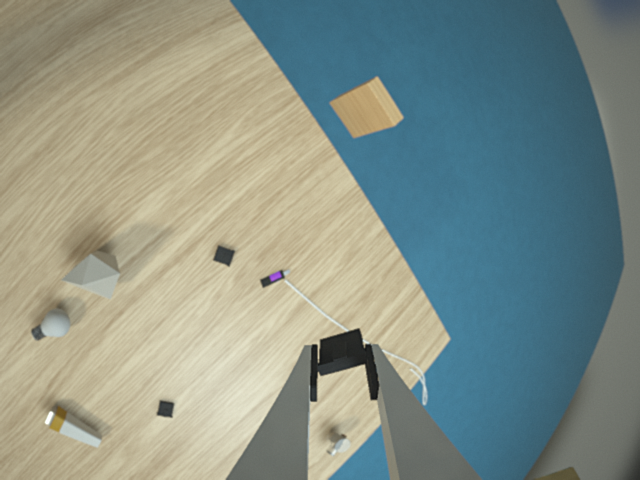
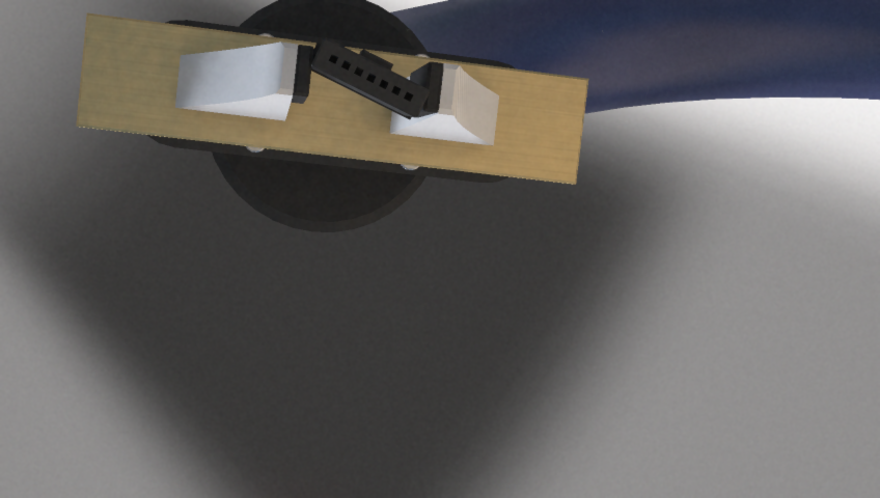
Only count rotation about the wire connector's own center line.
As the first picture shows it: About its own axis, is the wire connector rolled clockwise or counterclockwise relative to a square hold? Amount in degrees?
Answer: counterclockwise, 19°

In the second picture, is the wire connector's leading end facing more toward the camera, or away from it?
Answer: toward

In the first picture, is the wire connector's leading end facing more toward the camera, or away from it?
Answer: away

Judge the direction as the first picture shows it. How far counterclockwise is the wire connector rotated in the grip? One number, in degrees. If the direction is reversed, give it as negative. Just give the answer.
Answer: 19
